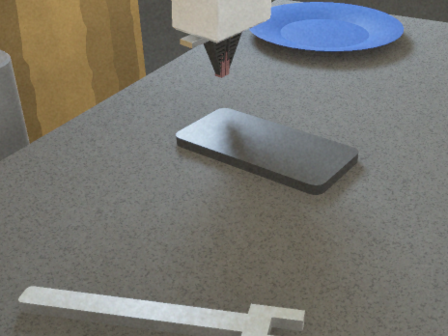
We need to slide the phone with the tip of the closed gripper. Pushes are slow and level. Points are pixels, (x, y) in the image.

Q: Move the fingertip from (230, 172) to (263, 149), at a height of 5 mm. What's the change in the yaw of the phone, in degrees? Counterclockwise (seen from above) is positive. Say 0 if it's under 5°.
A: 0
